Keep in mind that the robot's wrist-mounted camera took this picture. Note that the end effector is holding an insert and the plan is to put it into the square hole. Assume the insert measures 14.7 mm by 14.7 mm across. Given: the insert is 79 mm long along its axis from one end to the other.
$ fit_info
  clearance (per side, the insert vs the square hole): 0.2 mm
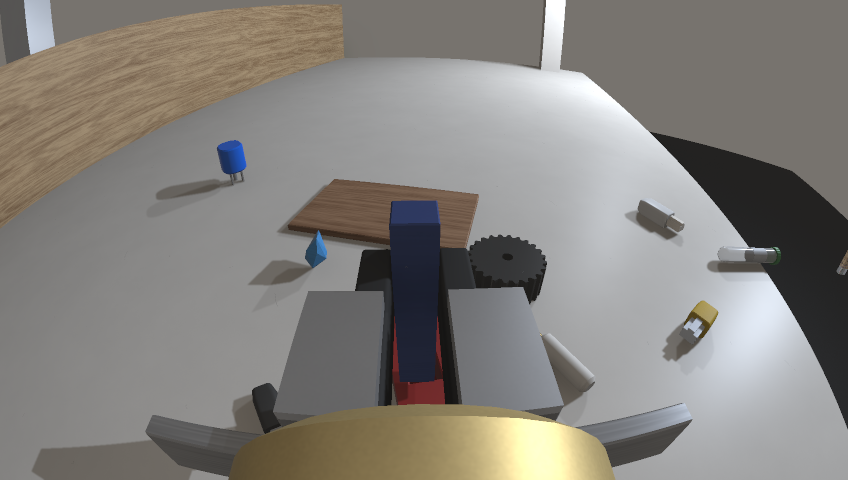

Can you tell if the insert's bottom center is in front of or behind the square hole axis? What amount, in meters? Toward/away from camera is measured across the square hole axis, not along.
In front, 0.0050 m
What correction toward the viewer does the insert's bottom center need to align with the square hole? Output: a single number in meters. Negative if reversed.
-0.0050
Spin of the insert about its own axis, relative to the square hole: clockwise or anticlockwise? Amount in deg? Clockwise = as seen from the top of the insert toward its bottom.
Clockwise, 10°
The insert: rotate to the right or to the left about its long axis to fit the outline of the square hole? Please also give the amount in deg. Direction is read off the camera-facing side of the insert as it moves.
Right, 10°
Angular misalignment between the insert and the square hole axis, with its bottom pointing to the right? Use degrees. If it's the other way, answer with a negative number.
0
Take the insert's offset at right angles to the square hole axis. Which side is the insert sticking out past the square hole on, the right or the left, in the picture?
left
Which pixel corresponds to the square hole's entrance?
[423, 367]
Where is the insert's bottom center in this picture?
[416, 368]
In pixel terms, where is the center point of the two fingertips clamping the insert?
[415, 274]
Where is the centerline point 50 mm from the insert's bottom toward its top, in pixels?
[415, 283]
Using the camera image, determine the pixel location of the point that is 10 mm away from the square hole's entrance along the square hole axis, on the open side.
[423, 354]
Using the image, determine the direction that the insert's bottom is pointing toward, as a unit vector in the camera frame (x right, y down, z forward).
[0.00, 0.83, 0.56]
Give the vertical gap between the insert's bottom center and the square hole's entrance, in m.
0.0060 m
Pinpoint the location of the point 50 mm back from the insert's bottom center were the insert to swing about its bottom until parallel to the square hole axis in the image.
[415, 283]
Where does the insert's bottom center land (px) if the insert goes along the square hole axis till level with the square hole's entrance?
[416, 376]
